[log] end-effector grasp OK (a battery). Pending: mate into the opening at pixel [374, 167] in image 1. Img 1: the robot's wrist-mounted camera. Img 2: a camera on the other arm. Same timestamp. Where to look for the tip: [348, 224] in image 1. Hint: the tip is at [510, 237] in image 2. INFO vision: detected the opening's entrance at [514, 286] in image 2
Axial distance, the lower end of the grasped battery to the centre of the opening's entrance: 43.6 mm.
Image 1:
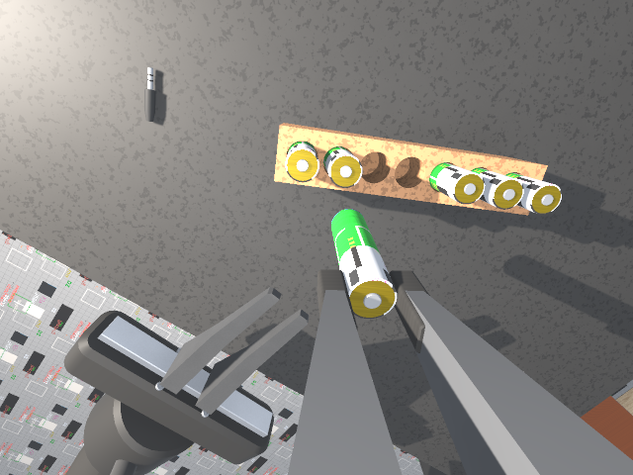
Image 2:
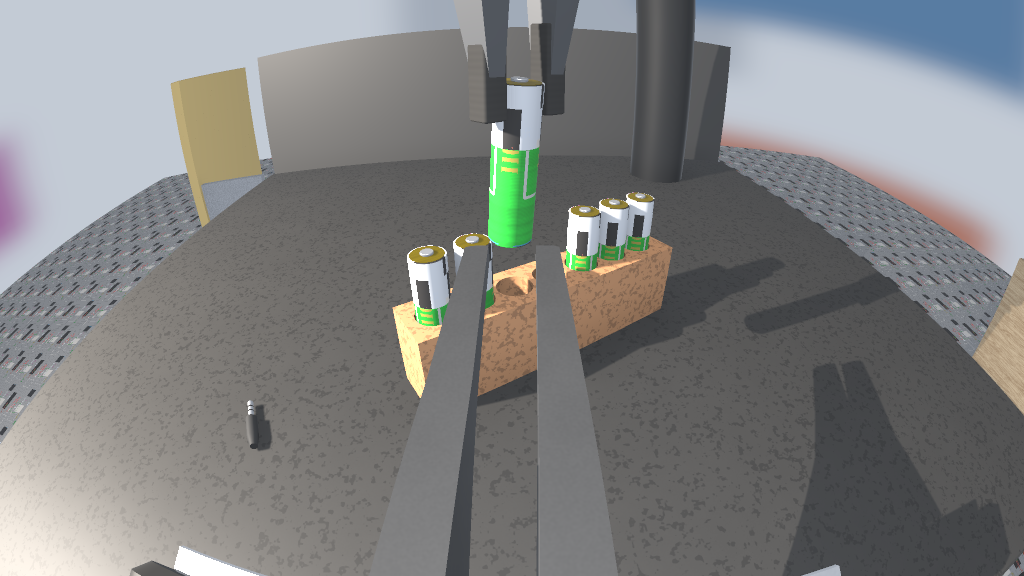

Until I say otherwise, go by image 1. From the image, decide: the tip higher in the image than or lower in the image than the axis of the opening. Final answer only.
Lower
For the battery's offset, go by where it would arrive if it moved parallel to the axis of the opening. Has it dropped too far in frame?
Yes
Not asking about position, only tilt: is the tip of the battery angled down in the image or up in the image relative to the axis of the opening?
Up
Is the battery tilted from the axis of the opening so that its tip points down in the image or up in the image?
Up
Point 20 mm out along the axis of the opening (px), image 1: [382, 173]
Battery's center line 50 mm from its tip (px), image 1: [364, 276]
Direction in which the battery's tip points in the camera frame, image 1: [-0.04, -0.45, 0.89]
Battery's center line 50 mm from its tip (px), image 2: [517, 120]
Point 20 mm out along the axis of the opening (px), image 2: [514, 252]
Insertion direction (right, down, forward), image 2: [0.01, 0.86, 0.52]
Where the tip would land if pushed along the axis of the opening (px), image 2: [511, 321]
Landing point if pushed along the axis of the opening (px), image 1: [338, 203]
